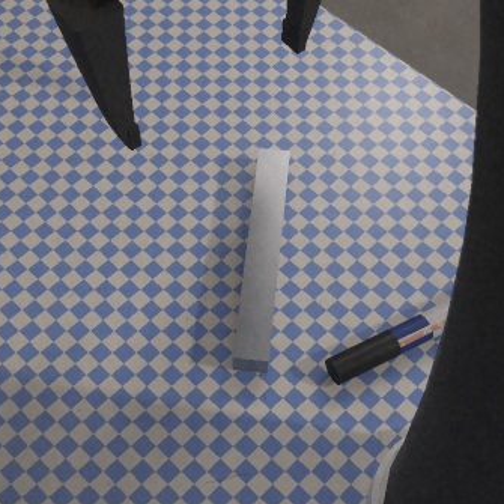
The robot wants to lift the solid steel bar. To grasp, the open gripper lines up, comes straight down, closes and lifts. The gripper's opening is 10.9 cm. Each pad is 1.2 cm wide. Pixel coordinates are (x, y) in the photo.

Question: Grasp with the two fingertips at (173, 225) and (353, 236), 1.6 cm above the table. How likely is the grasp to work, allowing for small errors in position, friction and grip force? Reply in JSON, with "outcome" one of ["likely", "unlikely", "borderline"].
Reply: {"outcome": "borderline"}
